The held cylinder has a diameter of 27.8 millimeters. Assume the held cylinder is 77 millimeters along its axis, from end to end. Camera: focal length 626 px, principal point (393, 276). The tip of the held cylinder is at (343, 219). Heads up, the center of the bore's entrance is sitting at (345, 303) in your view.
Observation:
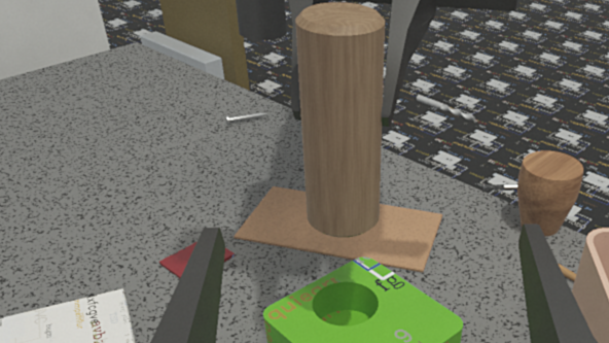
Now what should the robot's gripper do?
It's lined up and straight, so push it straight in.
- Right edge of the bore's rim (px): (378, 302)
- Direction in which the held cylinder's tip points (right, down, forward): [-0.04, 0.77, 0.63]
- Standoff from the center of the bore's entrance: 43 mm
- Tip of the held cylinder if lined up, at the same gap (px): (343, 219)
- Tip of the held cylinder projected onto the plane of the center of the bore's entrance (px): (345, 303)
